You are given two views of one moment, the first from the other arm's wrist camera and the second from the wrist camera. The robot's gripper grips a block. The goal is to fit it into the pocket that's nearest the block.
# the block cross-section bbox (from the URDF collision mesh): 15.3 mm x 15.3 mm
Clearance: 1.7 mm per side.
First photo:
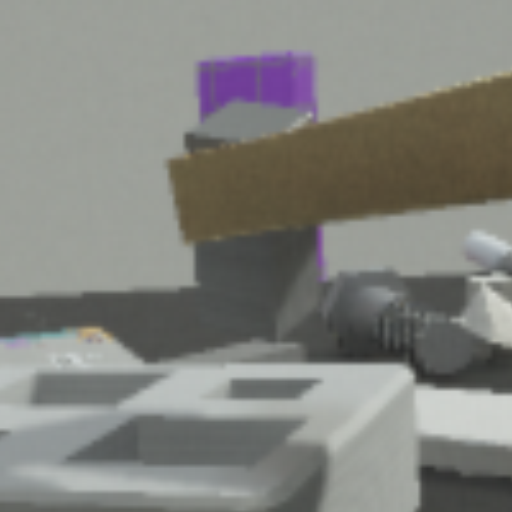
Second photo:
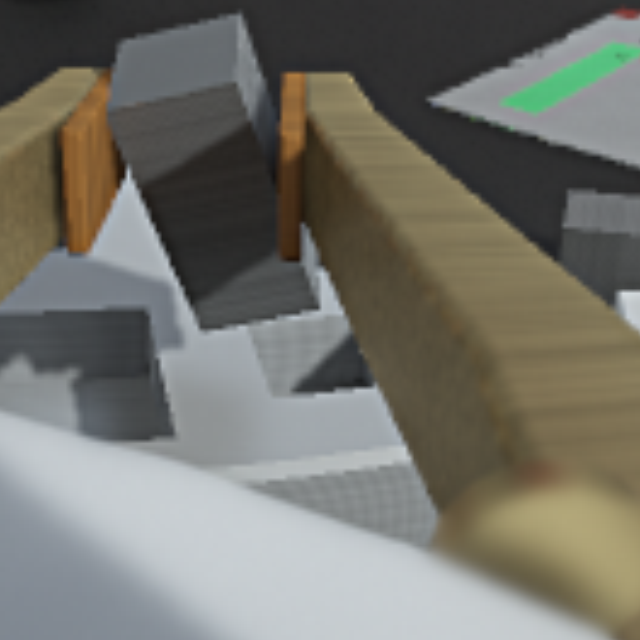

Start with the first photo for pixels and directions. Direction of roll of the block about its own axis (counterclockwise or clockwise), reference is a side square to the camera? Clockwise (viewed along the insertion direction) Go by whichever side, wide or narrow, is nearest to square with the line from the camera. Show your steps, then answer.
Across its leading end, its midline runs from [222, 306] to [298, 324]
Square to the camera, that would run from [215, 318] to [303, 312]
So it's rolled about 31° clockwise
So: clockwise
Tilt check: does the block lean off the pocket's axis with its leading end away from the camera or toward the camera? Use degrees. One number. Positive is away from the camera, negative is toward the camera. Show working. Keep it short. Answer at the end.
If it were straight, the block would be seen about 81° from end-on
It's seen about 61° from end-on
Its upper end leans 81 - 61 = 20° toward the camera, so its leading end points away from the camera
So: 20
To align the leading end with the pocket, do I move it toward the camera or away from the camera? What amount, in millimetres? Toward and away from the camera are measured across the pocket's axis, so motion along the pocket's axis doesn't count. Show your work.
The first photo: leading end at [259, 315], pocket at [262, 388]
The second photo: leading end at [261, 281], pocket at [324, 352]
Let g be the gap along the axis, d the offset away from the first photo's camera, and s the offset to the right in the first photo
s ≈ 0.2 mm
In the first photo it looks 12.7 mm out along the axis: 0.98 g + 0.2 d = 12.7
In the second photo it looks -8.6 mm across the axis (right is positive): 0.83 d + 0.56 s = -8.6
Solving: g = 15.1 mm, d = -10.5 mm
So: 10.5 mm away
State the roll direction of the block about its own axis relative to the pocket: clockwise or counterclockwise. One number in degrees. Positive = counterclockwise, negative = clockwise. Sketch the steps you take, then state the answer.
Across its leading end, its midline runs from [222, 306] to [298, 324]
Matched to the pocket, that would run from [217, 311] to [302, 319]
So it's rolled about 13° clockwise
So: -13
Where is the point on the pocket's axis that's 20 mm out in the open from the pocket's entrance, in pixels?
[256, 280]
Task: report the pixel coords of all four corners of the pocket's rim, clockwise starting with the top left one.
[197, 398], [231, 377], [325, 377], [297, 399]
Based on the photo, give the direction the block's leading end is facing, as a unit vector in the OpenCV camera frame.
[0.11, 0.82, 0.56]
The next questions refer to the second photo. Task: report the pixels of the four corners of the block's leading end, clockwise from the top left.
[207, 255], [316, 232], [320, 310], [201, 333]
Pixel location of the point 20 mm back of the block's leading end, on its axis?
[214, 165]
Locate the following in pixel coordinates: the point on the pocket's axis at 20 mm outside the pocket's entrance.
[330, 231]
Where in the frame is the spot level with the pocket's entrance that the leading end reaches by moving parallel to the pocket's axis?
[259, 374]
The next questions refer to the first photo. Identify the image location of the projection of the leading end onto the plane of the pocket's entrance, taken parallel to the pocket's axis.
[264, 400]
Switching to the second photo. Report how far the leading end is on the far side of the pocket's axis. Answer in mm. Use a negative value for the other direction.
-5.8
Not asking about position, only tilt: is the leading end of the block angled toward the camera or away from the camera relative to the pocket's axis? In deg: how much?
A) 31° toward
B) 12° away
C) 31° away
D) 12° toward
B
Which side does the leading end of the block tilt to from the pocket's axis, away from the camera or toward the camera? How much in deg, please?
12° away
